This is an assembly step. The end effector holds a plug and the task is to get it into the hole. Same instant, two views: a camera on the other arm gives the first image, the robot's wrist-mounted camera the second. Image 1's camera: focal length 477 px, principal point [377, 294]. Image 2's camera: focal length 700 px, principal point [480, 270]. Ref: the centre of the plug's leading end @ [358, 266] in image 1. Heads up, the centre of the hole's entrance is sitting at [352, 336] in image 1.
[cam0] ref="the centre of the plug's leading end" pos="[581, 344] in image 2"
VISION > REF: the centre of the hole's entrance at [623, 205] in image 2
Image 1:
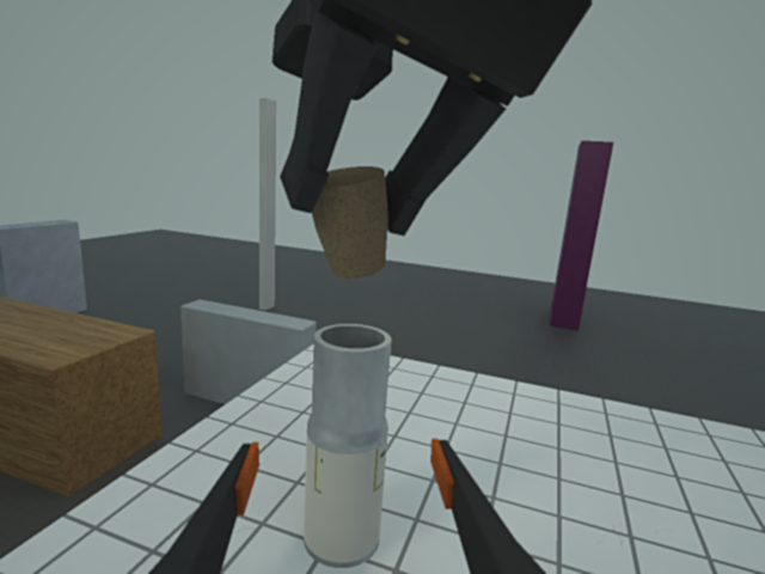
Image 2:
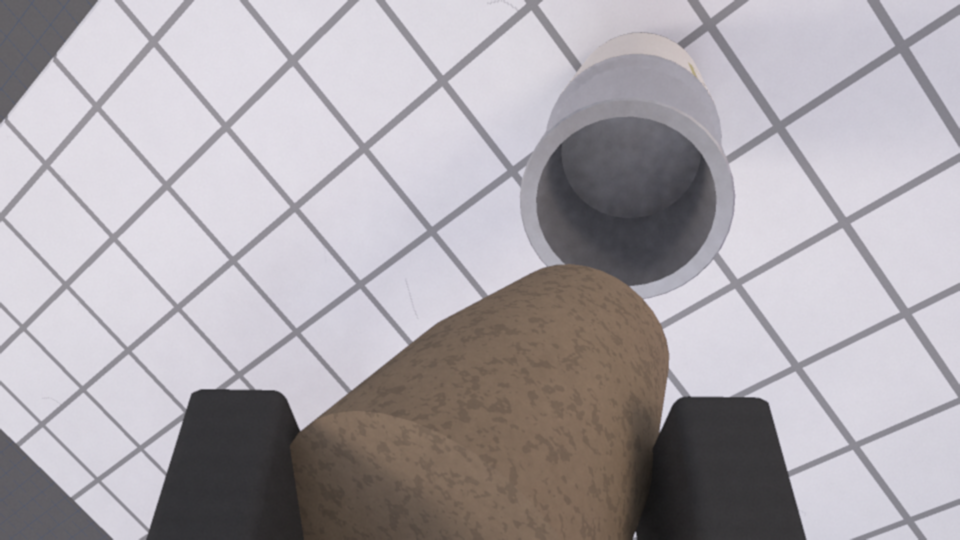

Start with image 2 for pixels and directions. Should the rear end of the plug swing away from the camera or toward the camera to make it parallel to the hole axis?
Toward

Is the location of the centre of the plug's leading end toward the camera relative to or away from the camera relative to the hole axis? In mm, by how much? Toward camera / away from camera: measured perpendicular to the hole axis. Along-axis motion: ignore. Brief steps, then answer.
Image 2: leading end at [581, 344], hole at [623, 205]
Image 1: leading end at [358, 266], hole at [352, 336]
Let g be the gap along the axis, d the offset away from image 2's camera, and s the offset to the right in image 2
s ≈ -3.4 mm
In image 2 it looks 21.1 mm out along the axis: 0.3 g + 0.95 d + 0.04 s = 21.1
In image 1 it looks 33.9 mm out along the axis: 0.94 g - 0.32 d + 0.14 s = 33.9
Solving: g = 39.9 mm, d = 9.8 mm
Answer: 9.8 mm away

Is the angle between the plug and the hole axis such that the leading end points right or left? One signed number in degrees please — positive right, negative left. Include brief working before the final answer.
Leading end at [581, 344]
30 mm back along its center line: [487, 474]
If it were straight, that would be at [556, 474]
The difference has a component of 69.6 px left
At about 8.91 px/mm, that's 69.6 / 8.91 = 7.8 mm
Its rear end leans asin(7.8 / 30) = 15° that way, so its leading end points right
Answer: 15
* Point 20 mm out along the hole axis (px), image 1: [354, 300]
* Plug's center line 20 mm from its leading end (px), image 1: [352, 227]
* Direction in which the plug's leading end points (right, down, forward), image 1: [0.13, 0.88, 0.45]
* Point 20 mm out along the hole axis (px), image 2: [619, 241]
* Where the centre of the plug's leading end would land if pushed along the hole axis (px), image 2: [599, 249]
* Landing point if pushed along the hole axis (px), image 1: [354, 343]
